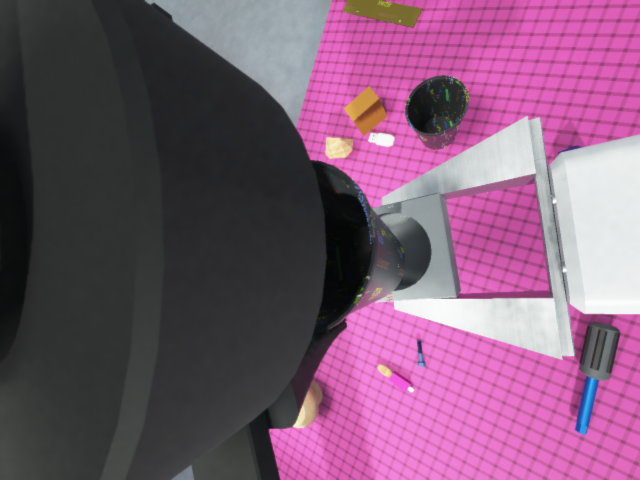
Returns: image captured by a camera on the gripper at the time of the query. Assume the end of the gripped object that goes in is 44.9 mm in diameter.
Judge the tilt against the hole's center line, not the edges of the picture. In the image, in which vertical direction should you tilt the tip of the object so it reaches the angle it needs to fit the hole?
Up
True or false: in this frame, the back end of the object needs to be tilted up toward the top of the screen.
False
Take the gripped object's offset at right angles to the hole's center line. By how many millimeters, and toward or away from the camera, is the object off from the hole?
8 mm away from the camera.
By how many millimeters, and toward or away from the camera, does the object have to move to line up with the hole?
8 mm toward the camera.
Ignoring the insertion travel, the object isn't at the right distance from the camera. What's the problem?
It's too far from the camera.
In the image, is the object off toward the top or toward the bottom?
Bottom
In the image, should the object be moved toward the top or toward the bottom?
Top
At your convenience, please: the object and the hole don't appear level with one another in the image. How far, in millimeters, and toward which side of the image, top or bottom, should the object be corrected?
Toward the top, 6 mm
